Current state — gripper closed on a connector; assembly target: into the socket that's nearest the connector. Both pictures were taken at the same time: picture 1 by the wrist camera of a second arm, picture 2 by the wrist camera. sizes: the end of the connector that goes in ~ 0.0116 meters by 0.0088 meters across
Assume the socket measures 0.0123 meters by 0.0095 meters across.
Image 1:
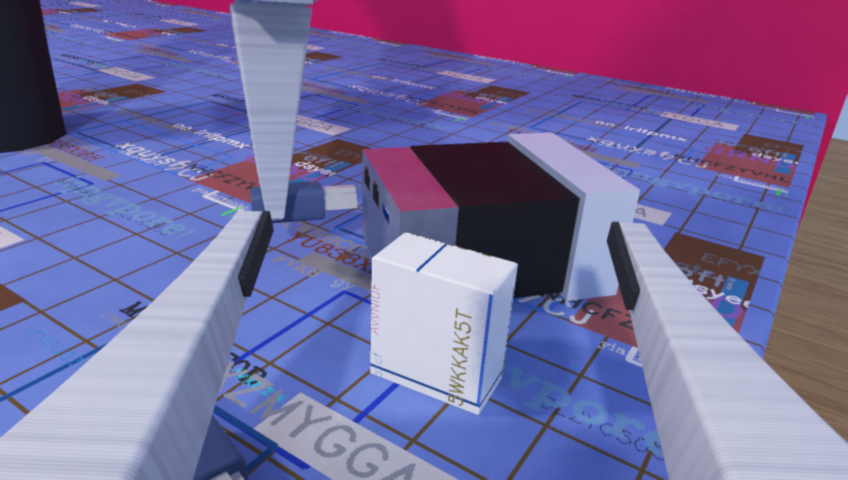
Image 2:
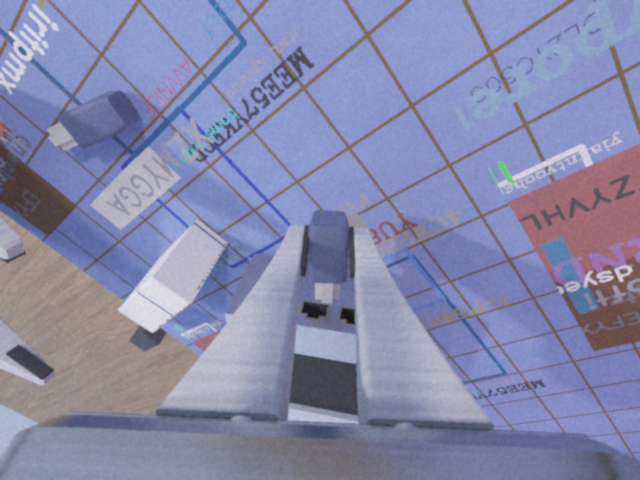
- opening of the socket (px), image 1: (375, 195)
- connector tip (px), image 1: (354, 197)
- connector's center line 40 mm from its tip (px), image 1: (264, 203)
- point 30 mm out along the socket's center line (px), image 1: (308, 200)
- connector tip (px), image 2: (327, 295)
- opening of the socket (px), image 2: (314, 308)
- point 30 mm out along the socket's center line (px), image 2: (315, 264)
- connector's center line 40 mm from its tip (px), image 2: (329, 229)
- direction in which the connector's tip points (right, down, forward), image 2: [-0.01, 0.78, 0.63]
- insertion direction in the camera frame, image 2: [-0.01, 0.78, 0.63]
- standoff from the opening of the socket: 8.5 mm
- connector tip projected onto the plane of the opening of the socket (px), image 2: (326, 306)
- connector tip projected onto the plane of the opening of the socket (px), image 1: (373, 196)

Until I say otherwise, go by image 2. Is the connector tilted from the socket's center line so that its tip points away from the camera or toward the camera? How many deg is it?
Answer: 0°

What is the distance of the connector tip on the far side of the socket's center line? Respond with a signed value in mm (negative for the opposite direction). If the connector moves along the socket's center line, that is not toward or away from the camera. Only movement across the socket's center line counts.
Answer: 1.8

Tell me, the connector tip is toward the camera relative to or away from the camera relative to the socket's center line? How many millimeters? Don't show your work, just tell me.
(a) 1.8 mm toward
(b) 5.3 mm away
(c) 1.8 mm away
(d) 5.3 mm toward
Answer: c

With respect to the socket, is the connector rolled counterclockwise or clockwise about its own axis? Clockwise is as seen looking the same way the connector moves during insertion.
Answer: counterclockwise

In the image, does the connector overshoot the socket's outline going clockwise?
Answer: No.

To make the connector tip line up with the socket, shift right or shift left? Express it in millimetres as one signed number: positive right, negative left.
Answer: -5.9

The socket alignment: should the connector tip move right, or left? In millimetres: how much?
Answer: left, 5.9 mm

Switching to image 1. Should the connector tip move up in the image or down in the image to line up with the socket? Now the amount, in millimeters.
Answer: up, 0.3 mm
